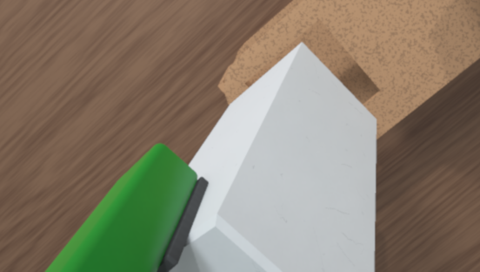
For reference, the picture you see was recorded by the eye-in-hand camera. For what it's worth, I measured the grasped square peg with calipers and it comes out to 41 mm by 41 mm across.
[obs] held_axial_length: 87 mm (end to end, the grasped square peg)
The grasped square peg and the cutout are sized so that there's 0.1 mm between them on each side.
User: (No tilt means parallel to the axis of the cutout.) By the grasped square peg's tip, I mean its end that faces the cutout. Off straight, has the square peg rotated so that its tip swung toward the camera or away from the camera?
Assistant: Toward the camera

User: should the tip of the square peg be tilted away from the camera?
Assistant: yes

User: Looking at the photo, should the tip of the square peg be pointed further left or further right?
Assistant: It should be pointed further left.

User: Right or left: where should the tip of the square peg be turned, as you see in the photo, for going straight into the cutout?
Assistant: left

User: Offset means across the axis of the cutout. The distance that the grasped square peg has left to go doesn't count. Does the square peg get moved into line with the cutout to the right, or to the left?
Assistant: right

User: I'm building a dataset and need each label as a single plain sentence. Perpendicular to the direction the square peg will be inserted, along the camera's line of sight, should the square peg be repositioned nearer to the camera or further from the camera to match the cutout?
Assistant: It should be repositioned nearer to the camera.

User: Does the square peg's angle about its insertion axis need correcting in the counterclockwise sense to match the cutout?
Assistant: No.

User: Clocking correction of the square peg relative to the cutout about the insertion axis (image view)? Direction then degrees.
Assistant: CW 3 deg

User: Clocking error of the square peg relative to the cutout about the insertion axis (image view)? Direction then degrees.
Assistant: CCW 3 deg
